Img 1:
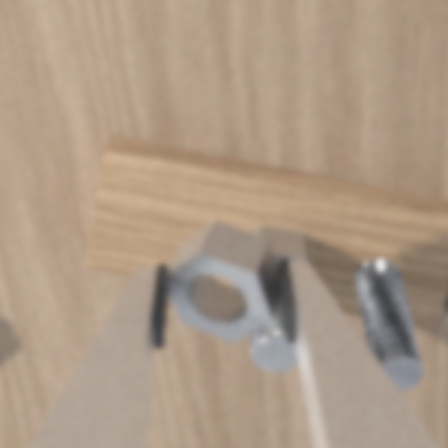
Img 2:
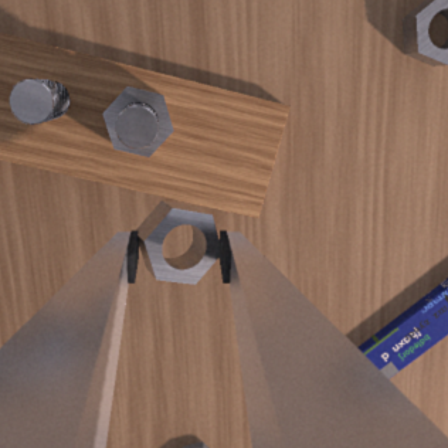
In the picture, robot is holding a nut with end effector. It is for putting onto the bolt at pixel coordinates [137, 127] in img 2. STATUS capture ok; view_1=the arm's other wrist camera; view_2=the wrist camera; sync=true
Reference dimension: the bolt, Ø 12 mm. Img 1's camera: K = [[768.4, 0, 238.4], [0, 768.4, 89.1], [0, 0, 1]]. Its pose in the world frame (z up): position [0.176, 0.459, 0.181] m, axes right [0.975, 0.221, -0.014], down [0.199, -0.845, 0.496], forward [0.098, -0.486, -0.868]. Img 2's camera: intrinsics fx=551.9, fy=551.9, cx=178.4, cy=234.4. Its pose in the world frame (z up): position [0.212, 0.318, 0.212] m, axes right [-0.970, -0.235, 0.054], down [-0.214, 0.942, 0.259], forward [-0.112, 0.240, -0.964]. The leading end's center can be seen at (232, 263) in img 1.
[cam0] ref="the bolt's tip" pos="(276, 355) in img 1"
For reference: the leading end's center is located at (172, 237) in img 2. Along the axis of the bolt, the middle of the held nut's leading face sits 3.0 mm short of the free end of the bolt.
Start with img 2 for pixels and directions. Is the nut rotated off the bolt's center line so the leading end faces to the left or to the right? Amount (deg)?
Left, 15.5 degrees

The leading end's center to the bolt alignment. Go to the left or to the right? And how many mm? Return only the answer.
Left, 9 mm

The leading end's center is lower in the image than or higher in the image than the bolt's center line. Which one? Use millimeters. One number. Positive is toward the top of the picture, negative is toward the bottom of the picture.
-30
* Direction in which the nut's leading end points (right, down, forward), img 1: [0.28, -0.47, 0.84]
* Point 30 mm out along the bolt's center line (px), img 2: (134, 137)
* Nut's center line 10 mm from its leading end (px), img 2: (184, 247)
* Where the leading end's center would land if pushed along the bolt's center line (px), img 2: (171, 234)
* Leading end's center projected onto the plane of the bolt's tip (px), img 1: (232, 253)
